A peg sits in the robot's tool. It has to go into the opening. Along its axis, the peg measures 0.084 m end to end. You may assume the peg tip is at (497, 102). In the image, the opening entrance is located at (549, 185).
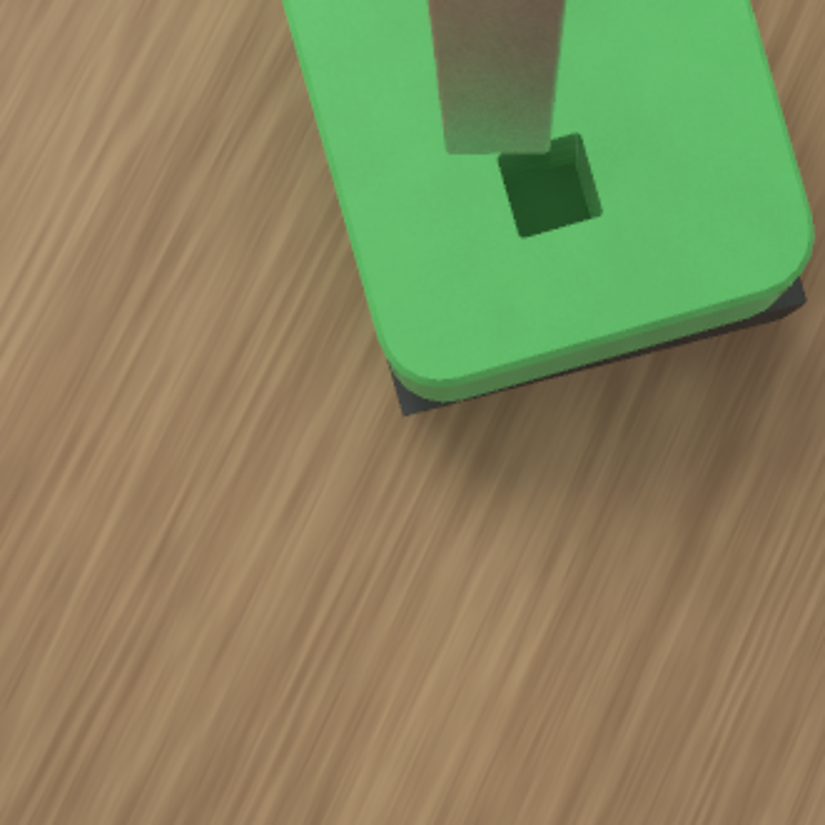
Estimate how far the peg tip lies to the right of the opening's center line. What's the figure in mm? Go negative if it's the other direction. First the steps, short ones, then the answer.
Tip at (497, 102), opening at (549, 185)
Gap along the axis ≈ 44.4 mm
Pushed straight in, it lands at (497, 191)
Its miss has a component of 52.0 px to the left
Scale that way ≈ 6.08 px/mm
Offset = 52.0 / 6.08 = 8.6 mm
Final answer: -8.6

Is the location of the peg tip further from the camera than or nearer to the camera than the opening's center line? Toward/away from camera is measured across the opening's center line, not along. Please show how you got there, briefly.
Tip at (497, 102), opening at (549, 185)
Gap along the axis ≈ 44.4 mm
Pushed straight in, it lands at (497, 191)
Its miss has a component of 8.8 px nearer to the camera
Scale that way ≈ 6.06 px/mm
Offset = 8.8 / 6.06 = 1.5 mm
Final answer: nearer

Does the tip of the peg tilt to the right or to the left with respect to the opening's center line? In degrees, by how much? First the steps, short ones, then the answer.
Tip at (497, 102)
30 mm back along its center line: (496, 15)
If it were straight, that would be at (496, 15)
The difference has a component of 0.0 px to the left
At about 8.71 px/mm, that's 0.0 / 8.71 = 0.0 mm
Its tail end leans asin(0.0 / 30) = 0° that way
Final answer: 0°

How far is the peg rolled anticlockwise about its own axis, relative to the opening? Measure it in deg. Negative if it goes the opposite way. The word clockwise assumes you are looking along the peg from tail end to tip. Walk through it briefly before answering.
Across its tip, its midline runs from (444, 102) to (549, 101)
Matched to the opening, that would run from (446, 116) to (547, 87)
So it's rolled about 15° clockwise
Final answer: -15
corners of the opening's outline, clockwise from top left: (495, 155), (580, 131), (604, 215), (519, 239)
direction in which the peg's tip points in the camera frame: [0.02, 0.01, 1.00]
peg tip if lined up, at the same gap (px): (561, 94)
